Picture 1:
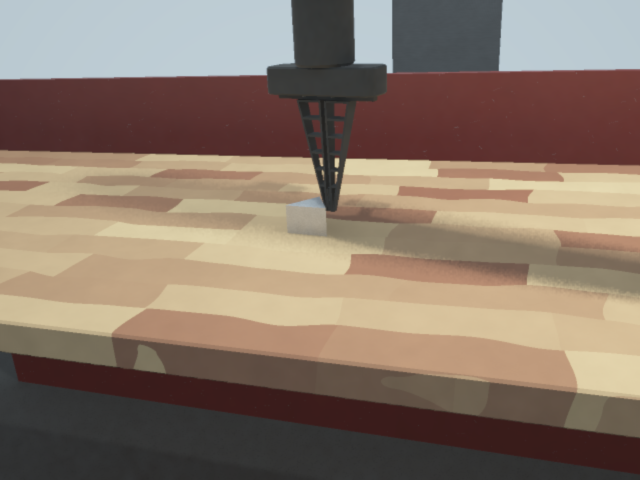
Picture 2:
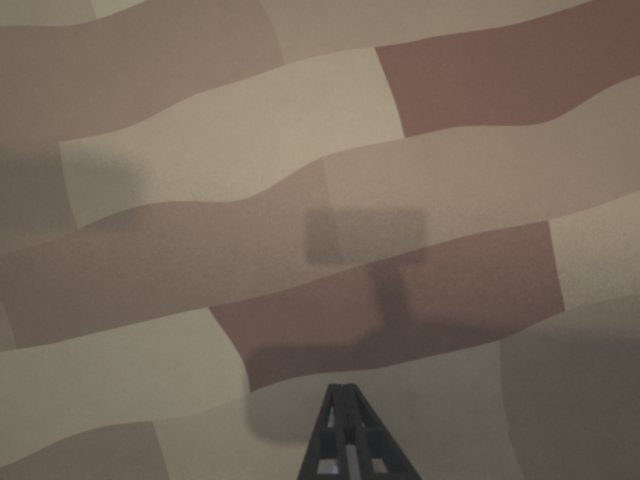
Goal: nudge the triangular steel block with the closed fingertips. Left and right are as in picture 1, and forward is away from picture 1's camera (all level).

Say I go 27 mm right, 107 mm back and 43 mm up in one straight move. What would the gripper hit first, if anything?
Nothing
